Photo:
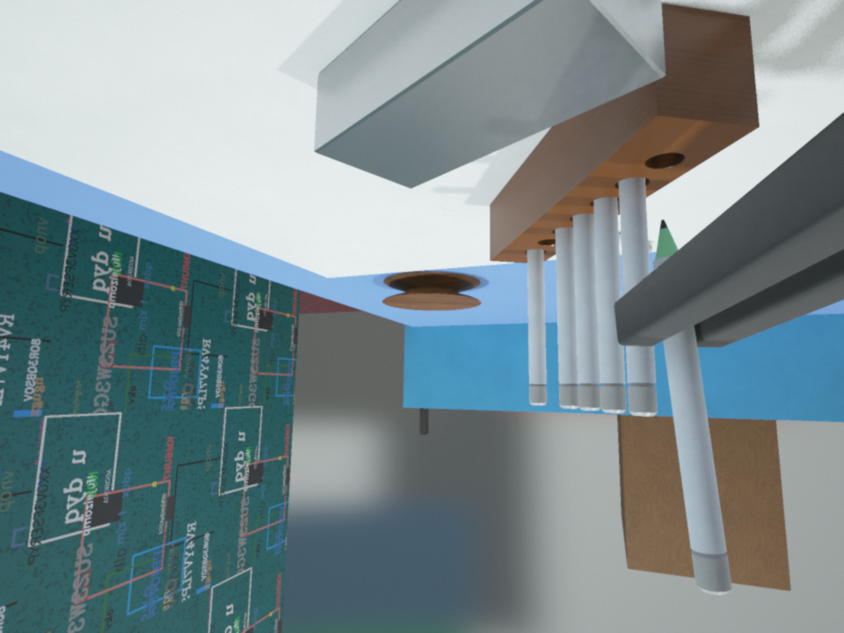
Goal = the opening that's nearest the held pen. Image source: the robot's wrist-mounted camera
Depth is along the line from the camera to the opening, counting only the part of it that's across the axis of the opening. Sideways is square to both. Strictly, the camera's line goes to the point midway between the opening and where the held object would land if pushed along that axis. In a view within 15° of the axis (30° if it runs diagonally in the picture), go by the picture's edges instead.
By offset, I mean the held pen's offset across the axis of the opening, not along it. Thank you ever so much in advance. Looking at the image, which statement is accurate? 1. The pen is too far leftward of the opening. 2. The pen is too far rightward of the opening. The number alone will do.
1

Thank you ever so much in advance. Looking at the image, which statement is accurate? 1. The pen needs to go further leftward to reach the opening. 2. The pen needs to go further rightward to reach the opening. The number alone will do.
2

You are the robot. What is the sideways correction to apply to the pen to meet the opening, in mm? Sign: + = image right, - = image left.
+1.2 mm

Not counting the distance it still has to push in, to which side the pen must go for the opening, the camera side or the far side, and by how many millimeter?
To the far side, 2.5 mm.

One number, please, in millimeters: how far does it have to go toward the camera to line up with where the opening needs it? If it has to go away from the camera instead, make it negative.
-2.5 mm

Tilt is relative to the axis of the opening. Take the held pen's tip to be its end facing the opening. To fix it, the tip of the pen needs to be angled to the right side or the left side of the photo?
It needs to be angled to the right side.

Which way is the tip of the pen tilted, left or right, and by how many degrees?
Left, 4 degrees
